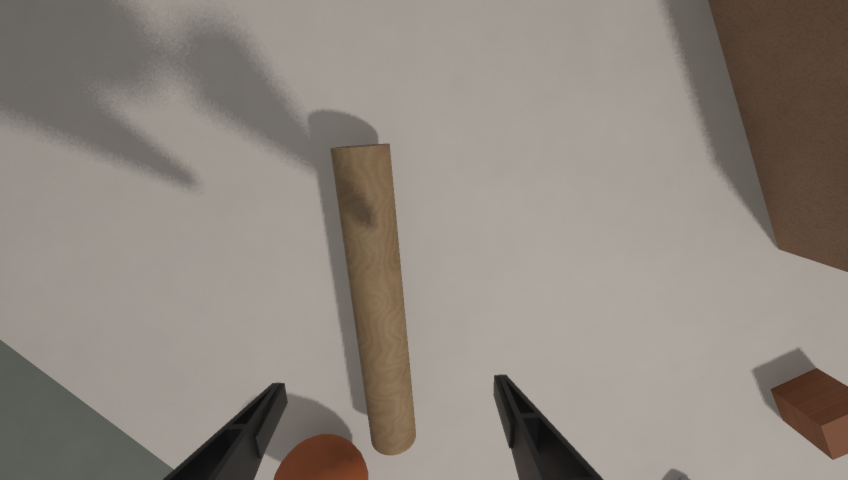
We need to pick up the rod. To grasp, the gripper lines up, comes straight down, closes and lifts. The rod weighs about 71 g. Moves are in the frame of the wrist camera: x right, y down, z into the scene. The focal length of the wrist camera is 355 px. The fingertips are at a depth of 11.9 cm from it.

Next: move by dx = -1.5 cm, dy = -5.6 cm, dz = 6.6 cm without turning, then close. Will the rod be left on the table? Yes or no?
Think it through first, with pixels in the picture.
Open fingertips: [306, 229] and [439, 225]
Their height above the table: 1.7 cm
Way in: clear.
The fingers overlap it by 1.2 cm from their tips.
Width at the pads: 2.7 cm
Once gripped, the pads press on it about 15° from head-on.
Weight: about 71 g
Center of mass: [379, 310], 5.0 cm horizontally from the middle of where it's gripped
The pads can hold that.
Answer: No

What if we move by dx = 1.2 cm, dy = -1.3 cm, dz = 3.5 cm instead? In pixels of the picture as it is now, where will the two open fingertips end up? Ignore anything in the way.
[344, 328] and [504, 323]

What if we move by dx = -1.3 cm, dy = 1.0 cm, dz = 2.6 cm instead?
[279, 388] and [450, 382]

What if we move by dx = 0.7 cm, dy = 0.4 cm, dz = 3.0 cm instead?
[330, 371] and [495, 365]

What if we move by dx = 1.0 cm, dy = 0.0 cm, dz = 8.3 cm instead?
[360, 329] and [482, 325]

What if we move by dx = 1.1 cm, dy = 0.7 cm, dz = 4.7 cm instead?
[349, 364] and [497, 358]

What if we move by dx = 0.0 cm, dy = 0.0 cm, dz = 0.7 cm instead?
[294, 383] and [489, 376]

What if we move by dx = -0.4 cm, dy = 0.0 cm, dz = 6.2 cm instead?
[325, 340] and [461, 335]
